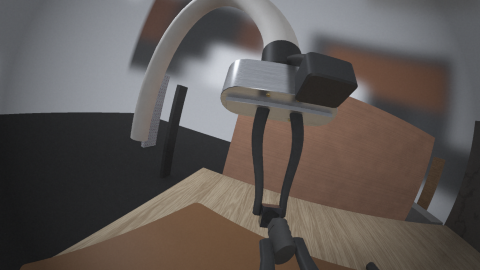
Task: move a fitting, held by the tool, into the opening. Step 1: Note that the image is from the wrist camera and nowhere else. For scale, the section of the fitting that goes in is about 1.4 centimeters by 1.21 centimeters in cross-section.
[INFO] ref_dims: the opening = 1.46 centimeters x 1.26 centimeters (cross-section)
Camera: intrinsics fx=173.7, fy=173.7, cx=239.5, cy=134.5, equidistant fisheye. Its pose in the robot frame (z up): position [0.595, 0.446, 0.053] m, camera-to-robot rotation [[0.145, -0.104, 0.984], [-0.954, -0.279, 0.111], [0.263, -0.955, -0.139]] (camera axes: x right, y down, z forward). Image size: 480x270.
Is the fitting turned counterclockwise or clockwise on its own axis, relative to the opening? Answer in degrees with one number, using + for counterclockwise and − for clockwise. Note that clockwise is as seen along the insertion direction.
-17
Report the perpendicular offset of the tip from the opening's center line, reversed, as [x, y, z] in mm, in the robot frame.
[-0.3, 0.5, -0.8]
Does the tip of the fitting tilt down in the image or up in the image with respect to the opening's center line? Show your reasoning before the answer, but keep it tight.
Tip at (276, 222)
30 mm back along its center line: (282, 249)
If it were straight, that would be at (284, 234)
The difference has a component of 16.0 px down in the image
At about 1.5 px/mm, that's 16.0 / 1.5 = 10.7 mm
Its back end leans asin(10.7 / 30) = 21° that way, so its tip points up in the image
So: up
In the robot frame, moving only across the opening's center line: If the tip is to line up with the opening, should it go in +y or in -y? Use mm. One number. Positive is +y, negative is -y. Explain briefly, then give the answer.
Move right ≈ -0.7 mm, along [0.11, -0.95, 0.28]
Move down in the image ≈ 0.7 mm, along [-0.35, -0.30, -0.89]
y: -0.7 × -0.95 + 0.7 × -0.3 = 0.5 mm
So: 0.5
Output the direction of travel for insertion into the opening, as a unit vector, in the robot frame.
[0.93, 0.00, -0.37]
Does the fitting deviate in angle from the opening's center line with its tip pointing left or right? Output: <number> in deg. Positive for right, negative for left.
1
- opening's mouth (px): (271, 218)
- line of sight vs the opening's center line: 15°
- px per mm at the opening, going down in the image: 1.1
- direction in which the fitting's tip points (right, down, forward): [0.05, -0.10, 0.99]
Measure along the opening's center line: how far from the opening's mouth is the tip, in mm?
Unclear from nearly end-on: about 8 to 25 mm. A side view would help.
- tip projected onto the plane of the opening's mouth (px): (272, 217)
